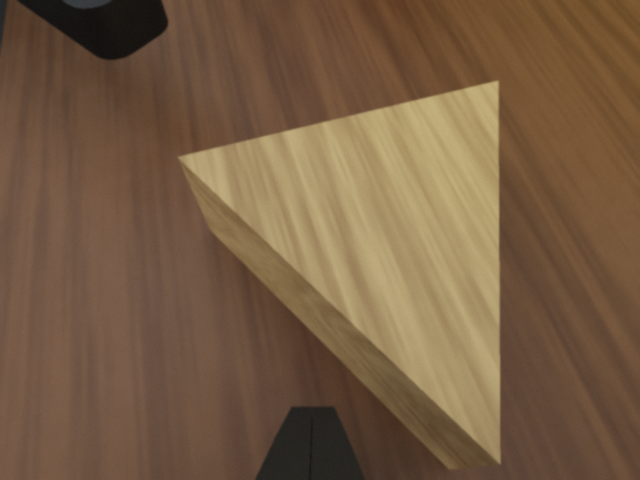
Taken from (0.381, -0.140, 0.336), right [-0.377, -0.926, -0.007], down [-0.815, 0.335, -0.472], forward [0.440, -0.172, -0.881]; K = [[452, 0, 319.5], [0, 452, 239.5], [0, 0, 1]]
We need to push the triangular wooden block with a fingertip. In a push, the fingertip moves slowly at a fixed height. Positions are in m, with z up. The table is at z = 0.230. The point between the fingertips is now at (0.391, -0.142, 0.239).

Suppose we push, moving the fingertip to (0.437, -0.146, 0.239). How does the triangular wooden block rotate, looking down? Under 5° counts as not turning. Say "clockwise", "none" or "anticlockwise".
clockwise

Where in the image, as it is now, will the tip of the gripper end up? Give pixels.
(259, 230)

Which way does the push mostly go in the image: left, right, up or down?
up

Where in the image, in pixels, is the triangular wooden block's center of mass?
(376, 241)

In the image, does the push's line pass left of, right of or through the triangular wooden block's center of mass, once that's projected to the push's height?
Left of it

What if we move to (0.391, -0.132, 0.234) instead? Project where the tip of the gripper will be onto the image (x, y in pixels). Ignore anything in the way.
(269, 444)
